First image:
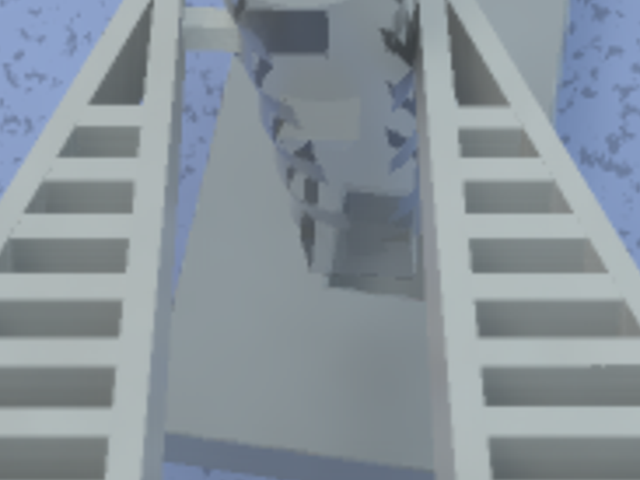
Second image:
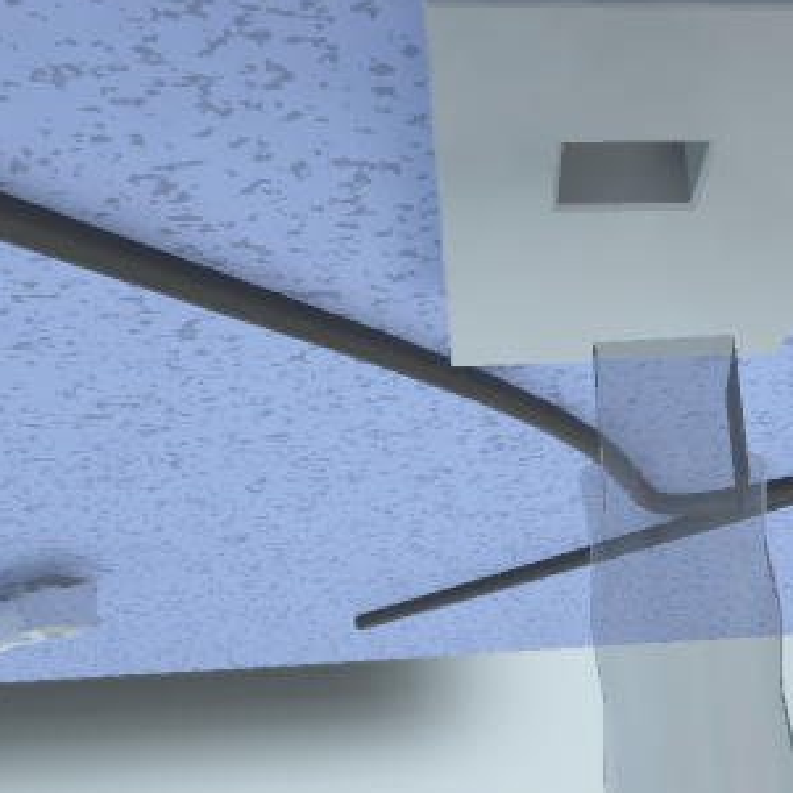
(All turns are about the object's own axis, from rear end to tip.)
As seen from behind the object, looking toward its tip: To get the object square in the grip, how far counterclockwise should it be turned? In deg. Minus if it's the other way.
5

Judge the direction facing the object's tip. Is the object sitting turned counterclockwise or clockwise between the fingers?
counterclockwise
